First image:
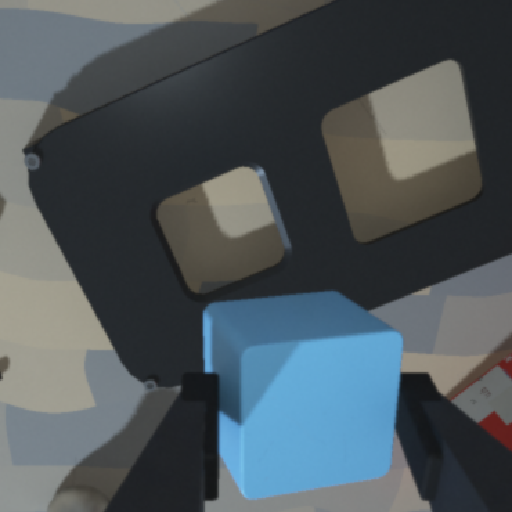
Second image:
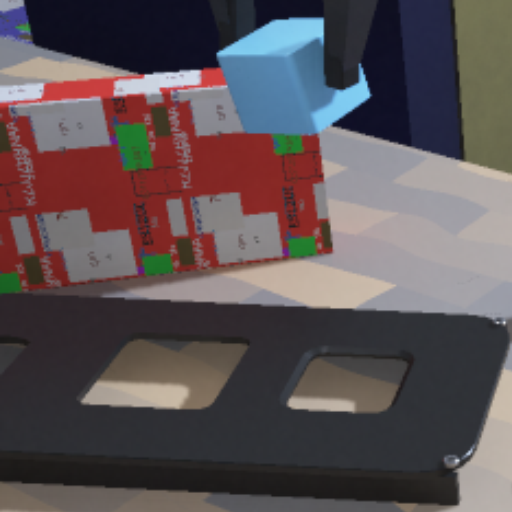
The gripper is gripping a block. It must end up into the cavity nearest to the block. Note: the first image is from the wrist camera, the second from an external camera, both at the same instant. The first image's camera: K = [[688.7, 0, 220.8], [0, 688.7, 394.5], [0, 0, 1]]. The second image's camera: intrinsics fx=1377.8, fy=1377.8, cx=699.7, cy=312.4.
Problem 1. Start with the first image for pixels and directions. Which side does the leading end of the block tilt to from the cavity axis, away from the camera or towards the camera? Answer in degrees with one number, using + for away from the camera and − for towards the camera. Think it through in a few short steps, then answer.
Leading end at (273, 364)
20 mm back along its center line: (312, 407)
If it were straight, that would be at (292, 418)
The difference has a component of 2.3 px towards the camera
At about 4.94 px/mm, that's 2.3 / 4.94 = 0.5 mm
Its rear end leans asin(0.5 / 20) = 1° that way, so its leading end points away from the camera
Final answer: 1

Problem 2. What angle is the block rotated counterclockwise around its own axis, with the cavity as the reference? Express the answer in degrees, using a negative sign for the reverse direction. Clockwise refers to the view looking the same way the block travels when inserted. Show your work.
Across its leading end, its midline runs from (204, 373) to (338, 356)
Matched to the cavity, that would run from (210, 397) to (335, 333)
So it's rolled about 22° clockwise
Final answer: -22

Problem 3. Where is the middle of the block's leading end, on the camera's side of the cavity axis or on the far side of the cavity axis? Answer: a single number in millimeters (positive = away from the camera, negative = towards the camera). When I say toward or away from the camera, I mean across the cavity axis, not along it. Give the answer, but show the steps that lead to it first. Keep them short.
The first image: leading end at (273, 364), cavity at (222, 235)
The second image: leading end at (308, 114), cavity at (348, 378)
Let g be the gap along the axis, d the offset away from the first image's camera, and s the offset to the right in the first image
s ≈ 1.6 mm
In the first image it looks 26.5 mm out along the axis: 0.3 g + 0.95 d - 0.01 s = 26.5
In the second image it looks 77.7 mm out along the axis: 0.84 g + 0.5 d + 0.21 s = 77.7
Solving: g = 93.0 mm, d = -1.4 mm
Final answer: -1.4

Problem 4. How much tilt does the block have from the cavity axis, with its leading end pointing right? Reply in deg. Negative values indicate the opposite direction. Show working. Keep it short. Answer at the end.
Leading end at (273, 364)
20 mm back along its center line: (312, 407)
If it were straight, that would be at (292, 418)
The difference has a component of 23.1 px right
At about 5.92 px/mm, that's 23.1 / 5.92 = 3.9 mm
Its rear end leans asin(3.9 / 20) = 11° that way, so its leading end points left
Final answer: -11
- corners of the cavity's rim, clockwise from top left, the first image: (151, 206), (254, 162), (290, 261), (194, 301)
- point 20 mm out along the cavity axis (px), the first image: (229, 255)
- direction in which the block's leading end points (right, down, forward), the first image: [-0.27, -0.40, 0.88]
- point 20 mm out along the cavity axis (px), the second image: (341, 325)
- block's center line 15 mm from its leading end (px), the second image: (291, 65)
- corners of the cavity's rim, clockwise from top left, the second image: (312, 348), (411, 353), (386, 410), (281, 404)
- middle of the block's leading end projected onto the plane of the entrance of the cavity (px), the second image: (342, 379)
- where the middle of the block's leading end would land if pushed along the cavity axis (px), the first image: (226, 230)

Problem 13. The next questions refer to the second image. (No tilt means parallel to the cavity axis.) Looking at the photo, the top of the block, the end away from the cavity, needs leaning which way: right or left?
right

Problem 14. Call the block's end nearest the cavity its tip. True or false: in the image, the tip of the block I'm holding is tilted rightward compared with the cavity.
True
